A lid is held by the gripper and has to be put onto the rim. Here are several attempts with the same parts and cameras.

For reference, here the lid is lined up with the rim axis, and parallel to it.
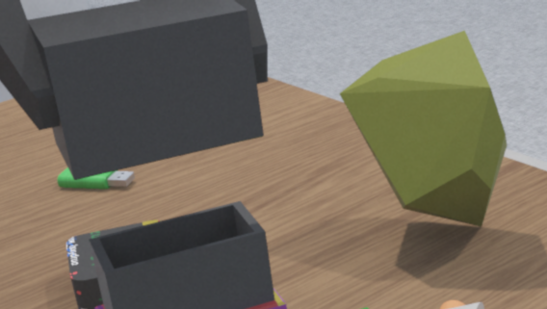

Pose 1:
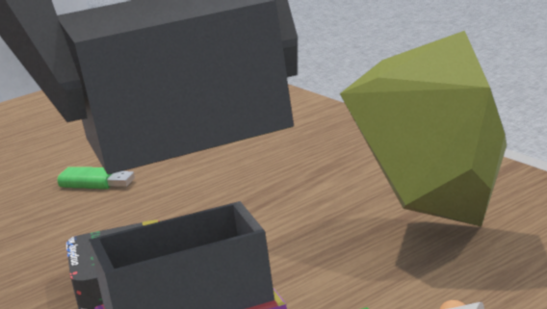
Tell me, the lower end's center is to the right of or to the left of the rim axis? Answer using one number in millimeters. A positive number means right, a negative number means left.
+7

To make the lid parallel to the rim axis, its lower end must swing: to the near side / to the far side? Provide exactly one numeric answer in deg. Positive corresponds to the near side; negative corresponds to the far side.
+0.3
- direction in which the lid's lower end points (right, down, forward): [0.09, 0.88, 0.47]

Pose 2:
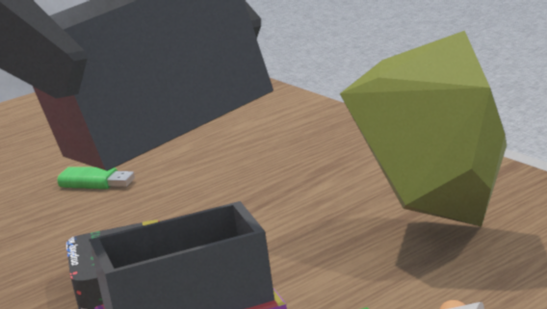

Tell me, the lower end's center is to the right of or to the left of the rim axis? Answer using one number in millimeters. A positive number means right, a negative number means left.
+3

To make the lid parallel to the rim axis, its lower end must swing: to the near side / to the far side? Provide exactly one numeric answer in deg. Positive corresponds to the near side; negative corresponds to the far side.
-5.4

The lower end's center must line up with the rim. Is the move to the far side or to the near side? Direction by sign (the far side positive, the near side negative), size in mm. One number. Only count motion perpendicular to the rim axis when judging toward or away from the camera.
+5
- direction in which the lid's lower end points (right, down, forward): [0.26, 0.87, 0.41]

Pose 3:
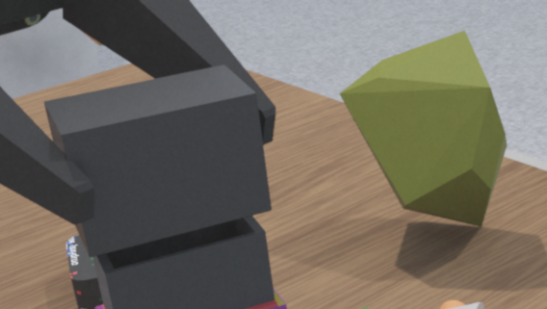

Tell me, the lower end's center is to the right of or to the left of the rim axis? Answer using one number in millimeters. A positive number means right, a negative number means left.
0

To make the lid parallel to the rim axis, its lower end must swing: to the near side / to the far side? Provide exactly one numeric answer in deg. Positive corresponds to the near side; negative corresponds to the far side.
-0.1

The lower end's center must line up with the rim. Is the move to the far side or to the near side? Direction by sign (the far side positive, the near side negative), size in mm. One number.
0
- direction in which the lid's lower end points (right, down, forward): [0.07, 0.88, 0.46]
